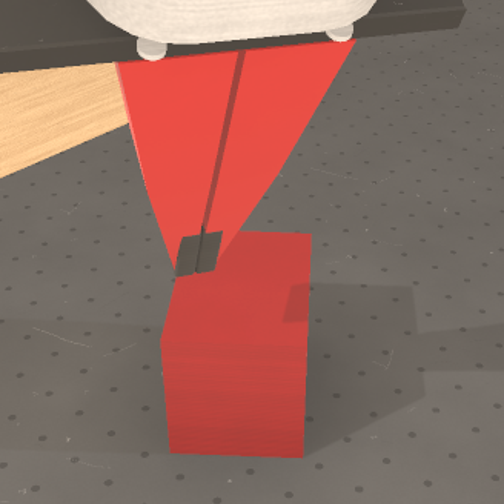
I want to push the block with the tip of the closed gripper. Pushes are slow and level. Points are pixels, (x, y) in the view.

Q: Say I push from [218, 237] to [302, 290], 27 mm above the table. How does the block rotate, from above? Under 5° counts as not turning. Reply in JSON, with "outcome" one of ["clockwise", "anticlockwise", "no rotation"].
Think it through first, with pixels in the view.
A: In the view, it goes mostly right.
The center of mass is at [243, 339]. Projected to the push's height, it's at [243, 330].
The push's line passes above the center of mass.
Pushing right, above the center of mass, turns it clockwise.
Answer: {"outcome": "clockwise"}
